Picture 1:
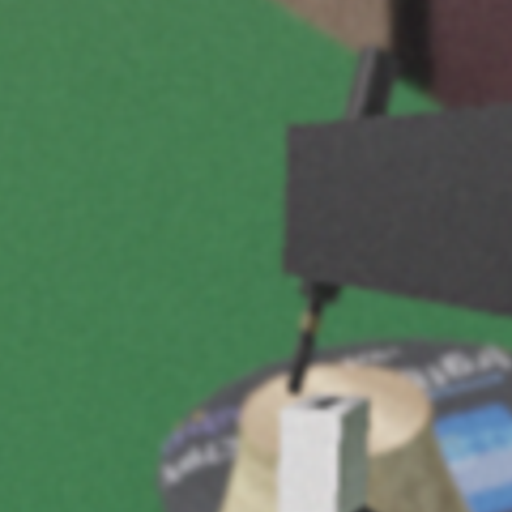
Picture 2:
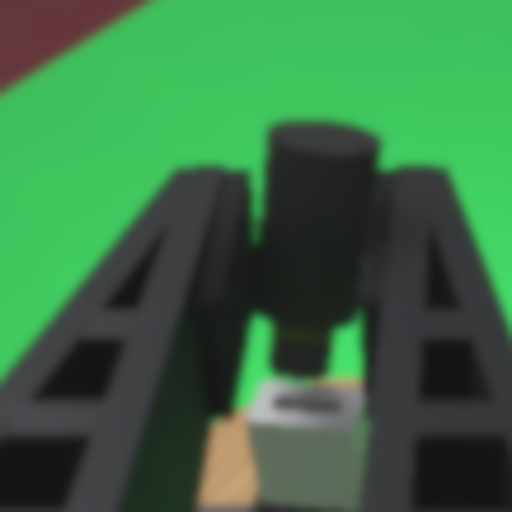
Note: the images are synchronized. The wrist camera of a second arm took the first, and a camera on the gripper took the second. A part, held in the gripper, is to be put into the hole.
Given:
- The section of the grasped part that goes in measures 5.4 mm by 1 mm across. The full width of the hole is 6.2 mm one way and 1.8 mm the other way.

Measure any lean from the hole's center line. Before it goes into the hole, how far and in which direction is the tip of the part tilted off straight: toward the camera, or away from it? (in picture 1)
11° toward the camera

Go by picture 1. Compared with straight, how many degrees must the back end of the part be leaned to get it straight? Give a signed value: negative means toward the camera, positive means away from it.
-11°

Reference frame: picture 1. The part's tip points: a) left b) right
a

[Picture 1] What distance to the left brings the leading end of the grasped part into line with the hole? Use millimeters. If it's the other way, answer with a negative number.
-3.1

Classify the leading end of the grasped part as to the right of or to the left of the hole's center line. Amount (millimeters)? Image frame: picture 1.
Left, 3.1 mm

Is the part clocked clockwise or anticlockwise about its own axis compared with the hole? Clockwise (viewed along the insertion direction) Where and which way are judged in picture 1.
Anticlockwise
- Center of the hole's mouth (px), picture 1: (328, 402)
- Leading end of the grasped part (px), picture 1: (292, 395)
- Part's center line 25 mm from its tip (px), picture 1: (366, 111)
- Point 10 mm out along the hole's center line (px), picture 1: (333, 286)
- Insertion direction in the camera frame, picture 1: [-0.06, 0.97, 0.22]
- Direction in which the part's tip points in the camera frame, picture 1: [-0.25, 0.97, 0.01]
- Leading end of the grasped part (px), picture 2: (298, 376)
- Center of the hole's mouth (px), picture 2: (306, 404)
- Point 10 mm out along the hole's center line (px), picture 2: (291, 313)
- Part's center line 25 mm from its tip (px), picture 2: (320, 178)
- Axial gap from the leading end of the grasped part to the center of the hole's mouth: 0.6 mm
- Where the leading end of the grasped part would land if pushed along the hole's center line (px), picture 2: (298, 381)
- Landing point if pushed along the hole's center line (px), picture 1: (292, 402)
